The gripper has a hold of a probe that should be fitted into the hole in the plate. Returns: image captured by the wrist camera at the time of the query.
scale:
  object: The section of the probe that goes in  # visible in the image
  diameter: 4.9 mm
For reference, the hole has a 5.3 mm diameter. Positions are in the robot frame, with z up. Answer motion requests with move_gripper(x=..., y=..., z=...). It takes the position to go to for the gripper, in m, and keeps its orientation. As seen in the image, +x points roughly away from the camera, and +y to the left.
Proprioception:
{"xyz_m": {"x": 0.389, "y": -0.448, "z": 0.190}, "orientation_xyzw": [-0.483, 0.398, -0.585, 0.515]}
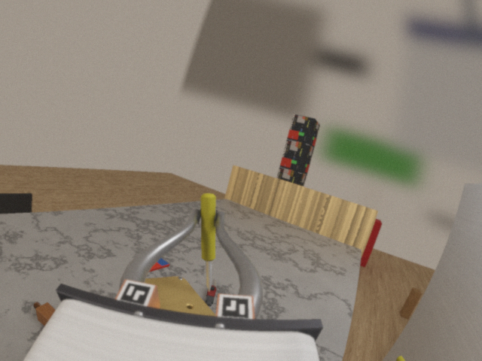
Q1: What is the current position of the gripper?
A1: {"x": 0.389, "y": -0.448, "z": 0.190}
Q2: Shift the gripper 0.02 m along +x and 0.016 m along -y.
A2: move_gripper(x=0.409, y=-0.464, z=0.190)
